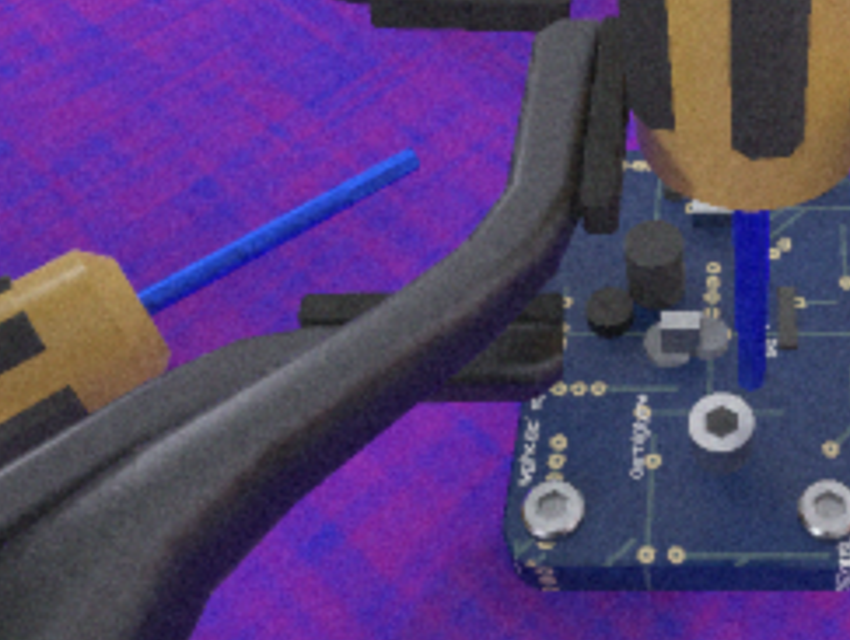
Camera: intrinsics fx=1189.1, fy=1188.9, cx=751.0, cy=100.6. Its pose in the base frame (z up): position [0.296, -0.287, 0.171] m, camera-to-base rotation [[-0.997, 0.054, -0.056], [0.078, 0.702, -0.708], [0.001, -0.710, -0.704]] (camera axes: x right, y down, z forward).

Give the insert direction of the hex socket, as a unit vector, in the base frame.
[0.00, 0.00, -1.00]

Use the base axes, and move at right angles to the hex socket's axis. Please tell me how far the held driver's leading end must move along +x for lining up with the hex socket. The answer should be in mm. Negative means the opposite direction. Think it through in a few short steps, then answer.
Move right ≈ -3.3 mm, along [-1.00, 0.06, 0.00]
Move farther from the camera ≈ -1.6 mm, along [-0.06, -1.00, 0.00]
x: -3.3 × -1.0 + -1.6 × -0.06 = 3.4 mm
Answer: 3.4

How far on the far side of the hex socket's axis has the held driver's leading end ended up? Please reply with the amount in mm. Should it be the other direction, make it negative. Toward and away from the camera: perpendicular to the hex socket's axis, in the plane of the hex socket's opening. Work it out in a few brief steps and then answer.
Tip at [751, 379], hex socket at [721, 421]
Gap along the axis ≈ 5.8 mm
Pushed straight in, it lands at [751, 408]
Its miss has a component of 12.9 px farther from the camera
Scale that way ≈ 8.19 px/mm
Offset = 12.9 / 8.19 = 1.6 mm
Answer: 1.6

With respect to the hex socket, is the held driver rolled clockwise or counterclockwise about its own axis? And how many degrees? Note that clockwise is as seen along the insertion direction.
Hard to tell from this view: somewhere between 5° clockwise and 25° counterclockwise. I'd look again from closer, or from another side.

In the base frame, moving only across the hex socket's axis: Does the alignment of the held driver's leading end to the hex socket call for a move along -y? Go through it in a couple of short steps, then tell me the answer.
Move right ≈ -3.3 mm, along [-1.00, 0.06, 0.00]
Move farther from the camera ≈ -1.6 mm, along [-0.06, -1.00, 0.00]
y: -3.3 × 0.06 + -1.6 × -1.0 = 1.4 mm
Answer: No

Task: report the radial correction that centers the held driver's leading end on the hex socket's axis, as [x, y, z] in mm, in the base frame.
[3.4, 1.4, 0.0]

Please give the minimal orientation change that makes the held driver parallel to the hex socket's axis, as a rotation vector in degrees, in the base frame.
[1, 0, 0]

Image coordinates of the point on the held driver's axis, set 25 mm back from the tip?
[751, 231]

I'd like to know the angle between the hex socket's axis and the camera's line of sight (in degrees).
30

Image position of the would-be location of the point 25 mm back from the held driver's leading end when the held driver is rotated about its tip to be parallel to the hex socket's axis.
[751, 229]

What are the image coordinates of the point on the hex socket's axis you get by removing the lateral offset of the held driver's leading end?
[720, 392]

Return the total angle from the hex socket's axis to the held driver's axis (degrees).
1
